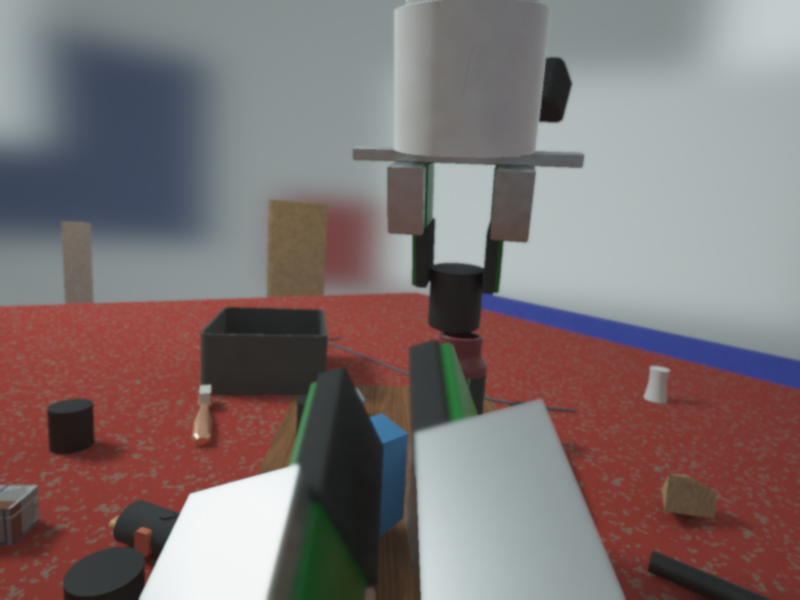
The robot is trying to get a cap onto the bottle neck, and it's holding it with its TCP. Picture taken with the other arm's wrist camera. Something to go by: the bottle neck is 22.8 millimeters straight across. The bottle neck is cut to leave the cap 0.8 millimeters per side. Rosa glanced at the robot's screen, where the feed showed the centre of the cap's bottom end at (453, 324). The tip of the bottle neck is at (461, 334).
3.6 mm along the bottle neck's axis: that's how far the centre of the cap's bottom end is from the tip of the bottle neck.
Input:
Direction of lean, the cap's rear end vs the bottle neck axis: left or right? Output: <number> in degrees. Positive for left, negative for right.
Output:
1
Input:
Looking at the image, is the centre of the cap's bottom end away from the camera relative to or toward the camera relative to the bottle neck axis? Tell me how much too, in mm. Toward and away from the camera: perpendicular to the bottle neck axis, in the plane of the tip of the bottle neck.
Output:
Can't tell exactly from this view: somewhere between 3.0 mm away and 13.0 mm away. I'd look again from closer, or from another side.
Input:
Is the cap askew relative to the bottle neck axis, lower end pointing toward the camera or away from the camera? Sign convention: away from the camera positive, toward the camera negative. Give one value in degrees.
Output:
8
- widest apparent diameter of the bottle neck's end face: 42 px
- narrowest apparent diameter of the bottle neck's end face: 9 px
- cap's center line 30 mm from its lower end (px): (457, 269)
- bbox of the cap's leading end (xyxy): [427, 316, 479, 333]
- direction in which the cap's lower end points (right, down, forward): [-0.03, 0.96, 0.28]
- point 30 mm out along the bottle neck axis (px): (465, 277)
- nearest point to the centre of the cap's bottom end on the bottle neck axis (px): (461, 327)
